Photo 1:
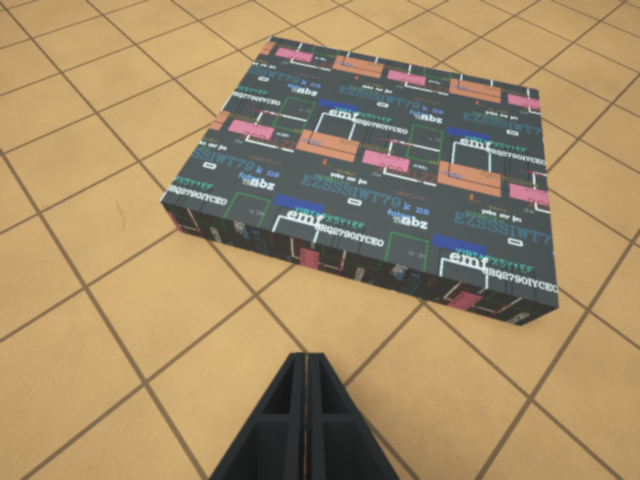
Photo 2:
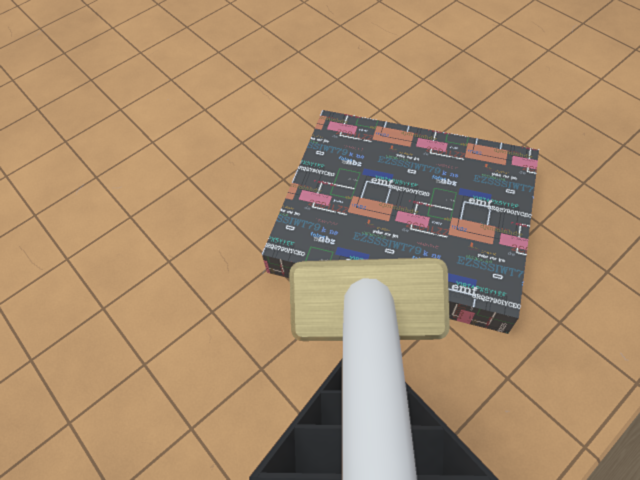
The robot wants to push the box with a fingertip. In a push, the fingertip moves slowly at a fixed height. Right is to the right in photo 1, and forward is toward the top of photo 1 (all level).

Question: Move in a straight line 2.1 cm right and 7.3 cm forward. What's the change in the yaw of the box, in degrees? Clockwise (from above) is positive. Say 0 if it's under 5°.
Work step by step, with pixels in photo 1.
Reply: The push goes from (306, 373) to (359, 188).
In photo 1, it goes mostly up.
The center of mass is at (373, 154).
The push's line passes through the center of mass.
Pushing up, through the center of mass, slides it with almost no turn.
Answer: 0

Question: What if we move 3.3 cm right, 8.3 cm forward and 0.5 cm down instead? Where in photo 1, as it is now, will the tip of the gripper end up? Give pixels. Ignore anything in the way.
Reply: (382, 180)
